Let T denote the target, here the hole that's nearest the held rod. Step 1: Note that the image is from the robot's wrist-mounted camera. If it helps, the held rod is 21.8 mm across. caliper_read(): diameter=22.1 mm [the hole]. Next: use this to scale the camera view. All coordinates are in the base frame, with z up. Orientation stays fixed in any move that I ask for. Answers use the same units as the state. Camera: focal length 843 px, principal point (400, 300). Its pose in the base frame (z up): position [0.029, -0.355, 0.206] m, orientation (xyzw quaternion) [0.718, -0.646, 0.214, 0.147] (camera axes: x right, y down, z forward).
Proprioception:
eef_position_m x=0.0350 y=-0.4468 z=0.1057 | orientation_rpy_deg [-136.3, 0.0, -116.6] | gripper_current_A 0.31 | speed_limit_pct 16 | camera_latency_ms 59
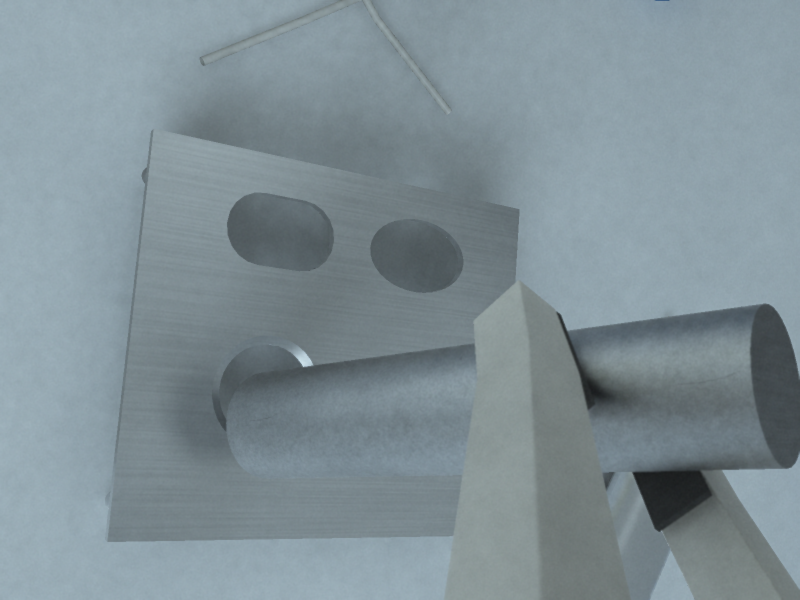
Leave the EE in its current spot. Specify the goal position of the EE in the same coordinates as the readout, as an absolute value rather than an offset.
x=0.0350 y=-0.4468 z=0.1057

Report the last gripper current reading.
0.31 A

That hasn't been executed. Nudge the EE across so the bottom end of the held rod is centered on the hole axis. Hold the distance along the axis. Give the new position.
x=0.0416 y=-0.4532 z=0.1057
